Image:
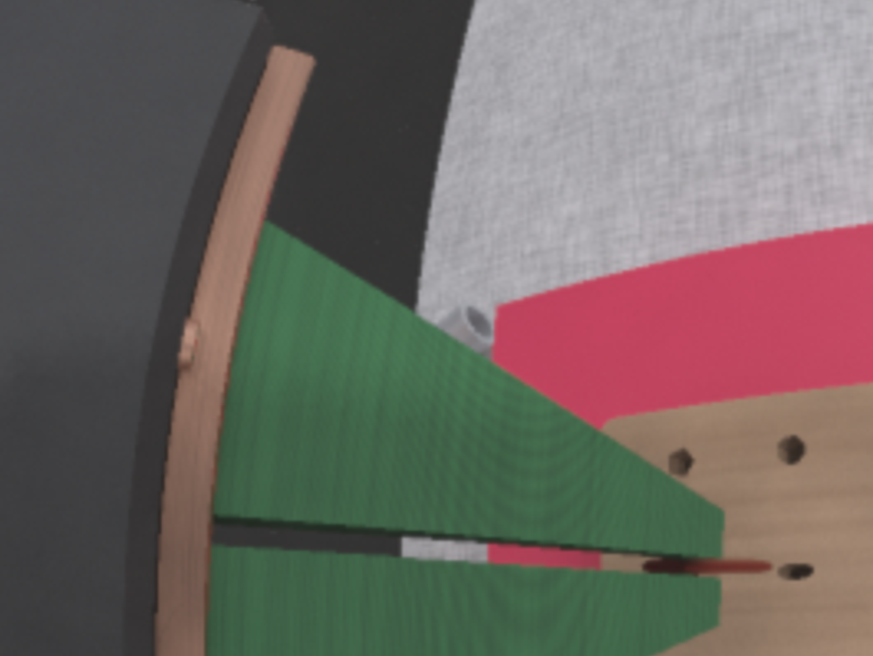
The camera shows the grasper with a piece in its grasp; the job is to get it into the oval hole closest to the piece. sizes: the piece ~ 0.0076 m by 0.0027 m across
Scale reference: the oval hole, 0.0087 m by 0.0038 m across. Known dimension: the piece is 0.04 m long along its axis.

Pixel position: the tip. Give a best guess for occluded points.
(755, 566)
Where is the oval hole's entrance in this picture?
(795, 571)
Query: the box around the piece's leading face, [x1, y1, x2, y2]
[738, 559, 772, 573]
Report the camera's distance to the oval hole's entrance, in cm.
17.0 cm
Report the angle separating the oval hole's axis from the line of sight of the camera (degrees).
17°
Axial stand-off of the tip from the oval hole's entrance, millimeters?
Unclear from this far: roughly 13 to 31 mm. A closer look would settle it.
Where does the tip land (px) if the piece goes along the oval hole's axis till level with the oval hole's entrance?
(784, 570)
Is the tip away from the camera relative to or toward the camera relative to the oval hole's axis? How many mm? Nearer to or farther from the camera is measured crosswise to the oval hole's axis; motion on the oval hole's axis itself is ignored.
Away, 3 mm
